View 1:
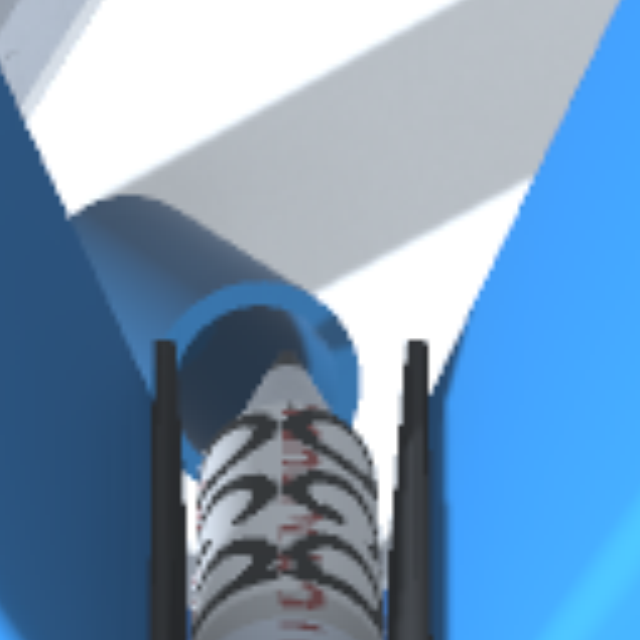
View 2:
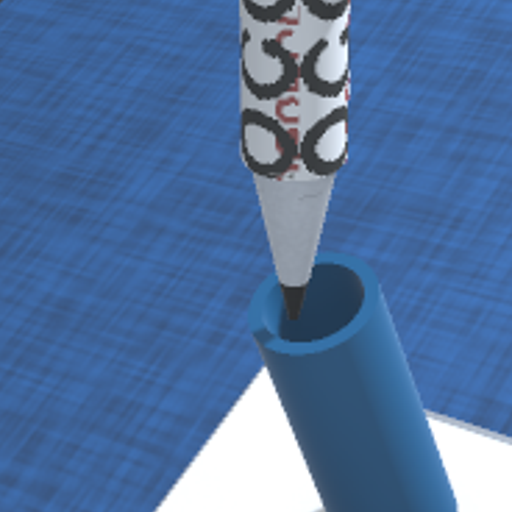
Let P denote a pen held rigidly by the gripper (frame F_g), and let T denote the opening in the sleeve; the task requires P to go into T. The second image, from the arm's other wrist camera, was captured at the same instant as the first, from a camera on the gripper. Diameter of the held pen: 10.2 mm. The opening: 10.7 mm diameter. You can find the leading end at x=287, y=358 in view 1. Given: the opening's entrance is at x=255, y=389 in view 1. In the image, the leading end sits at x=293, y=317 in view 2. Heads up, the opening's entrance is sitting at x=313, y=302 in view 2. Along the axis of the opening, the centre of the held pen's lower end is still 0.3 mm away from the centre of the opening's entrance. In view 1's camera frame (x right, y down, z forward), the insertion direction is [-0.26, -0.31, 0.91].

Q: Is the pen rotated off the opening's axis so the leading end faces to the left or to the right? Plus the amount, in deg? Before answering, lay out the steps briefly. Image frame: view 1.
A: Leading end at x=287, y=358
30 mm back along its center line: x=287, y=572
If it were straight, that would be at x=442, y=469
The difference has a component of 143.9 px to the left
At about 17.59 px/mm, that's 143.9 / 17.59 = 8.2 mm
Its rear end leans asin(8.2 / 30) = 16° that way, so its leading end points to the right
Answer: right, 16°

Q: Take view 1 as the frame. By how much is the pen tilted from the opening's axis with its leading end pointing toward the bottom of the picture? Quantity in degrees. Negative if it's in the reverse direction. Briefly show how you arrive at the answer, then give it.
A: Leading end at x=287, y=358
30 mm back along its center line: x=287, y=572
If it were straight, that would be at x=442, y=469
The difference has a component of 101.4 px toward the bottom of the picture
At about 17.7 px/mm, that's 101.4 / 17.7 = 5.7 mm
Its rear end leans asin(5.7 / 30) = 11° that way, so its leading end points toward the top of the picture
Answer: -11

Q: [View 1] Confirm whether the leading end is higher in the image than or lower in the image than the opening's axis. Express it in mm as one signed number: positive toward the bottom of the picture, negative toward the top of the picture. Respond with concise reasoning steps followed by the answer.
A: Leading end at x=287, y=358, opening at x=255, y=389
Gap along the axis ≈ 0.3 mm
Pushed straight in, it lands at x=285, y=357
Its miss has a component of 30.4 px toward the top of the picture
Scale that way ≈ 15.68 px/mm
Offset = 30.4 / 15.68 = 1.9 mm
Answer: -1.9

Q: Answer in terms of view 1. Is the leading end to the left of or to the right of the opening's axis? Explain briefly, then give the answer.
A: Leading end at x=287, y=358, opening at x=255, y=389
Gap along the axis ≈ 0.3 mm
Pushed straight in, it lands at x=285, y=357
Its miss has a component of 29.9 px to the right
Scale that way ≈ 15.46 px/mm
Offset = 29.9 / 15.46 = 1.9 mm
Answer: right
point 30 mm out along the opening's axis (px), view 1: x=405, y=504
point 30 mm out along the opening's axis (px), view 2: x=225, y=74
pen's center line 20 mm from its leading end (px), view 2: x=294, y=140
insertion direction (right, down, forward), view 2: [0.28, 0.81, 0.51]
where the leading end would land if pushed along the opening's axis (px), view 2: x=294, y=319
